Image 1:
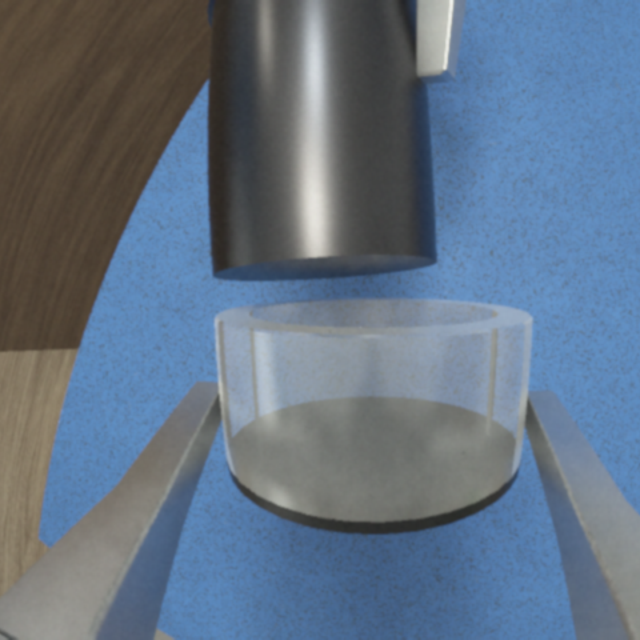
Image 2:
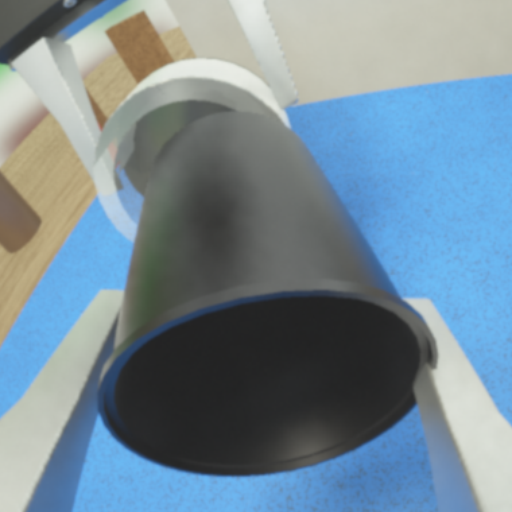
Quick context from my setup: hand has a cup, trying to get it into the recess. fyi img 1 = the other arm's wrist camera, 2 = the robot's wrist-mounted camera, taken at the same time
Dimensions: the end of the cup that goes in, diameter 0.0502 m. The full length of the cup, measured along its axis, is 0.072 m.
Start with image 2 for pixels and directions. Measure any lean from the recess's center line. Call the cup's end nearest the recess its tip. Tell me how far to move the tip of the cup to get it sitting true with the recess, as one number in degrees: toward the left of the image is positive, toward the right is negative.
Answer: -6°
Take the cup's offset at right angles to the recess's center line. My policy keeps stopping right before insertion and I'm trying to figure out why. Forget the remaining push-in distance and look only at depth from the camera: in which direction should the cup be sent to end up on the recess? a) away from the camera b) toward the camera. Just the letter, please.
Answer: a
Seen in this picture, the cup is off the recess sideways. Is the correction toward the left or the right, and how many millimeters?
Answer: Toward the left, 12.1 mm
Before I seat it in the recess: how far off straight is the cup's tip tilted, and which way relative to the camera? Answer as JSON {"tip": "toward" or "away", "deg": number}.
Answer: {"tip": "toward", "deg": 2}
